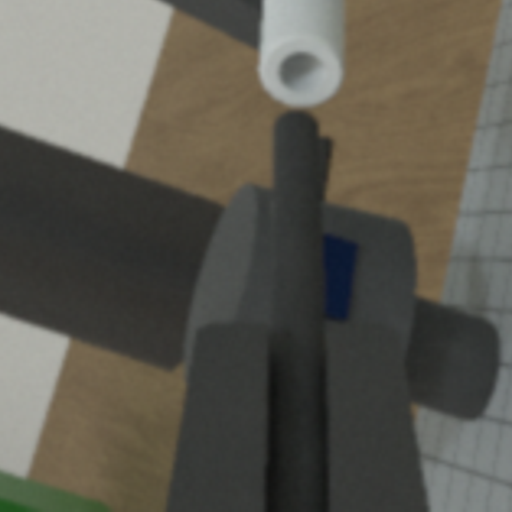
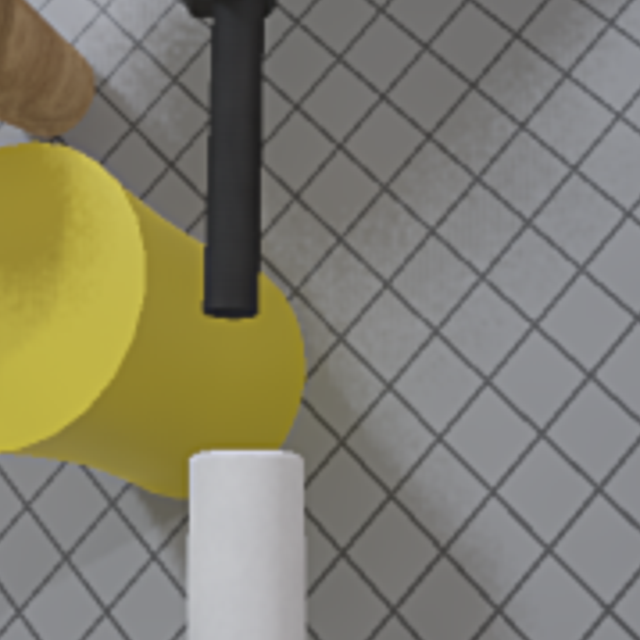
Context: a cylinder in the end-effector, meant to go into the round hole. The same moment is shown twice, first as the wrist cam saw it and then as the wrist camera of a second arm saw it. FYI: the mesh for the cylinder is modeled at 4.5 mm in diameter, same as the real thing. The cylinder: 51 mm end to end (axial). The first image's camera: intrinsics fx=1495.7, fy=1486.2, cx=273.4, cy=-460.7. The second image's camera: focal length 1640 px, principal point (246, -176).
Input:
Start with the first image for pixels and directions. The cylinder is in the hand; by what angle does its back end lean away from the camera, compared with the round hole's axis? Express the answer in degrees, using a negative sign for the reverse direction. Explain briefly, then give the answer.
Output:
Tip at (296, 129)
30 mm back along its center line: (297, 392)
If it were straight, that would be at (288, 386)
The difference has a component of 6.2 px further from the camera
At about 10.49 px/mm, that's 6.2 / 10.49 = 0.6 mm
Its back end leans asin(0.6 / 30) = 1° that way, so its tip points nearer to the camera
Answer: 1
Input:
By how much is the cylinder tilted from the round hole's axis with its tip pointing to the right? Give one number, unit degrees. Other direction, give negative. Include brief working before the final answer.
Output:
Tip at (296, 129)
30 mm back along its center line: (297, 392)
If it were straight, that would be at (288, 386)
The difference has a component of 9.3 px to the right
At about 13.15 px/mm, that's 9.3 / 13.15 = 0.7 mm
Its back end leans asin(0.7 / 30) = 1° that way, so its tip points to the left
Answer: -1
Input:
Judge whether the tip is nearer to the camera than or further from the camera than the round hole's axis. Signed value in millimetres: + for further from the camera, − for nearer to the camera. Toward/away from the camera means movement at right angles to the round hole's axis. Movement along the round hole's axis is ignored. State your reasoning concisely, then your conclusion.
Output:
The first image: tip at (296, 129), round hole at (302, 72)
The second image: tip at (230, 313), round hole at (246, 455)
Let g be the gap along the axis, d the offset away from the first image's camera, and s the offset to the right in the first image
s ≈ -0.4 mm
In the first image it looks 5.1 mm out along the axis: 0.58 g + 0.81 d = 5.1
In the second image it looks 10.5 mm out along the axis: 0.99 g - 0.1 s = 10.5
Solving: g = 10.6 mm, d = -1.3 mm
Answer: -1.3
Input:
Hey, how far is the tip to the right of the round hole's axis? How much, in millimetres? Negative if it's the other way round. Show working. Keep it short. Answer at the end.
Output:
Tip at (296, 129), round hole at (302, 72)
Gap along the axis ≈ 10.5 mm
Pushed straight in, it lands at (298, 62)
Its miss has a component of 3.8 px to the left
Scale that way ≈ 9.79 px/mm
Offset = 3.8 / 9.79 = 0.4 mm
Answer: -0.4
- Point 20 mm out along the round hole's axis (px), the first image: (298, 210)
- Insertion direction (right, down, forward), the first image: [0.04, -0.28, 0.96]
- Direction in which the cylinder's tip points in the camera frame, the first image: [0.01, -0.29, 0.96]
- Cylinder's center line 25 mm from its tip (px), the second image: (238, 16)
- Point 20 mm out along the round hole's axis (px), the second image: (246, 194)
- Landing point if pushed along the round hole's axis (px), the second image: (230, 455)
